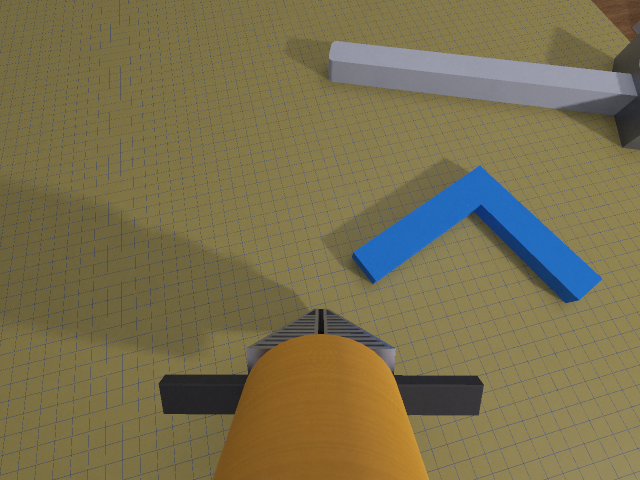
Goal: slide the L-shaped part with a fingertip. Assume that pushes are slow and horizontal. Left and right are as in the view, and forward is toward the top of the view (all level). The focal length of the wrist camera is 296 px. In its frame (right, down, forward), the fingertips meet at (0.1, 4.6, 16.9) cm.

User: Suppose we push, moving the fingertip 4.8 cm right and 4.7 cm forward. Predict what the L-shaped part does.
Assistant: It slides, and turns clockwise by about 10° (seen from above).

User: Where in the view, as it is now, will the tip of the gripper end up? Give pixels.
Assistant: (396, 243)
